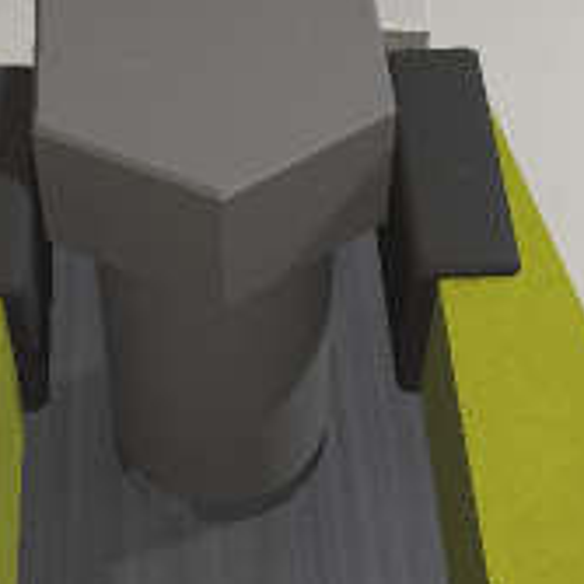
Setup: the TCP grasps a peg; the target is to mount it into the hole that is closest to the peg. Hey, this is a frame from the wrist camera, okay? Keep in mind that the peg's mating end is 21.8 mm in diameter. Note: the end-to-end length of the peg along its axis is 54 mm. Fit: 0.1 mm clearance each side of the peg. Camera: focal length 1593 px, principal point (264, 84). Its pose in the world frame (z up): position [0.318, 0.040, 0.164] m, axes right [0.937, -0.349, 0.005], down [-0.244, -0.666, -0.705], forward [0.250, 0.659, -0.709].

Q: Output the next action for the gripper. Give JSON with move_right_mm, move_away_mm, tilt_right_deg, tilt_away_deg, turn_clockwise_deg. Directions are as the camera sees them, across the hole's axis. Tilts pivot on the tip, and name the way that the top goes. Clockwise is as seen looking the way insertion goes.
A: {"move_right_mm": 0.0, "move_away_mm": 0.0, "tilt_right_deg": 0, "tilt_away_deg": 0, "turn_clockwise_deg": 0}
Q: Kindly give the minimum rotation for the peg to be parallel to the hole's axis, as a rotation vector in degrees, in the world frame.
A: [0, 0, 0]
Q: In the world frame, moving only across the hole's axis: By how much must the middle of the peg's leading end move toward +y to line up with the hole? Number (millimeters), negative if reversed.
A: 0.0
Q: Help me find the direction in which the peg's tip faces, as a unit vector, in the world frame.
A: [0.00, -0.01, -1.00]
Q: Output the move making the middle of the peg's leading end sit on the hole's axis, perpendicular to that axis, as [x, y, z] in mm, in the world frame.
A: [0.0, 0.0, 0.0]
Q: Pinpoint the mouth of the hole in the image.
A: (219, 427)
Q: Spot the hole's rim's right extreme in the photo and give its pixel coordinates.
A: (325, 423)
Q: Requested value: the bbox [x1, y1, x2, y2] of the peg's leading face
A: [134, 349, 305, 496]
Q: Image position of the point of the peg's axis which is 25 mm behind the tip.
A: (215, 268)
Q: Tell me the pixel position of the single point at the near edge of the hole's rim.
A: (222, 522)
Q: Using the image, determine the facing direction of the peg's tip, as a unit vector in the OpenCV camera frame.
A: [0.00, 0.71, 0.71]
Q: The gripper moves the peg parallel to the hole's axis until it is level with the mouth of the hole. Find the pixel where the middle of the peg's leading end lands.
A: (219, 427)
